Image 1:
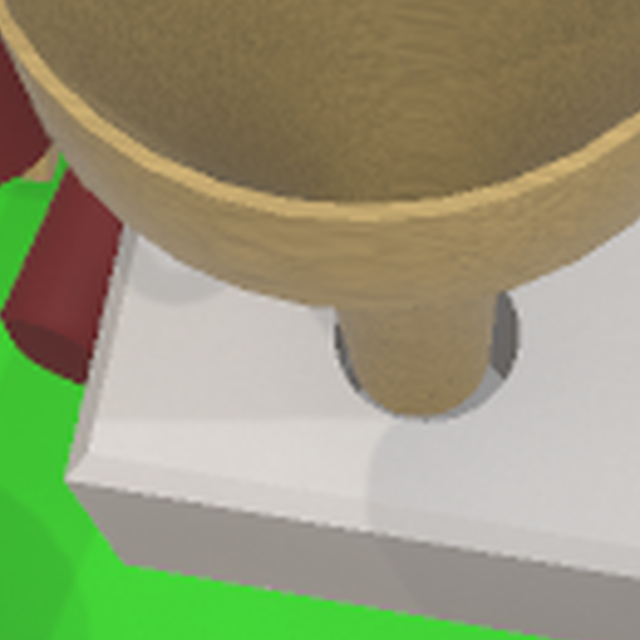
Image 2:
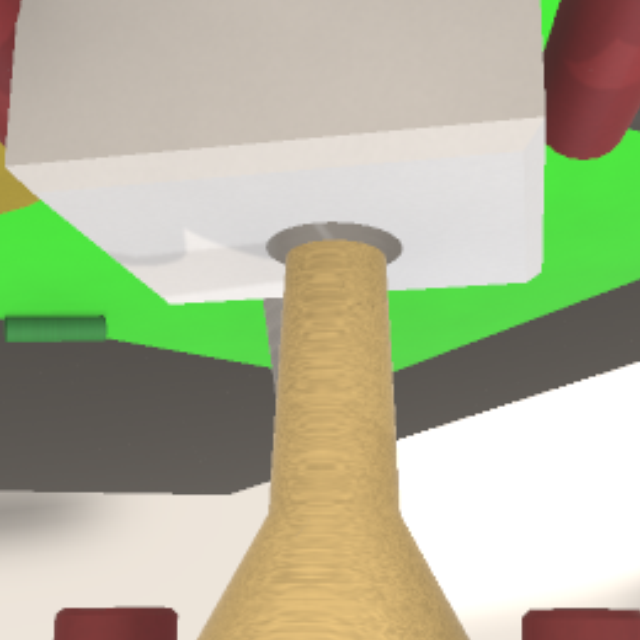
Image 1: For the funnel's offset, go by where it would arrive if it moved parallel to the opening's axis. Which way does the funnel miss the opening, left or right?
left

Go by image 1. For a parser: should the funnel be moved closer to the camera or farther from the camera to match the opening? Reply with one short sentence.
It should be moved farther from the camera.

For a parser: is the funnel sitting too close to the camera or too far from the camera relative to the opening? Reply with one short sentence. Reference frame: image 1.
It is too close to the camera.

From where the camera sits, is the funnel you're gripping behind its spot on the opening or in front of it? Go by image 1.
In front
